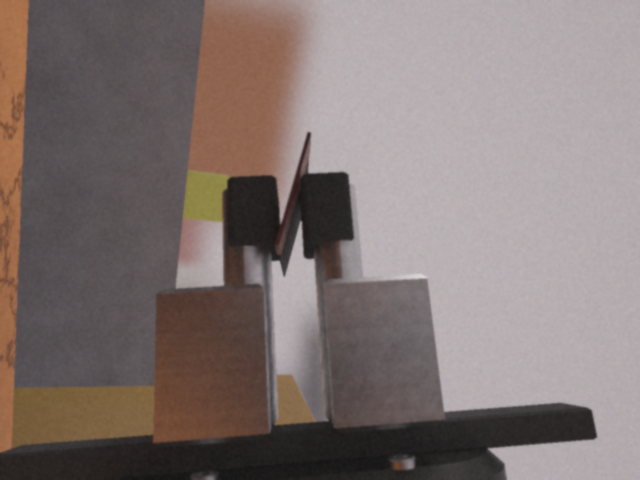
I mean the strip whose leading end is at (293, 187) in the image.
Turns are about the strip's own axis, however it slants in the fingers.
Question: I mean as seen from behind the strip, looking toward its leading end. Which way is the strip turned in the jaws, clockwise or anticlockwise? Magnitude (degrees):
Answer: 18 degrees anticlockwise

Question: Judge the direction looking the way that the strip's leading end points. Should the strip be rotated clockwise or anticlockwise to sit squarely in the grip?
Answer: Clockwise

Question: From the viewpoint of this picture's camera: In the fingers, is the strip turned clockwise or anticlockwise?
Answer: Clockwise

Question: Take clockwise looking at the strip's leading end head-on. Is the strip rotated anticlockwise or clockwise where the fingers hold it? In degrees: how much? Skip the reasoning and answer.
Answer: 18 degrees clockwise

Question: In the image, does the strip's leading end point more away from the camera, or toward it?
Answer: Toward
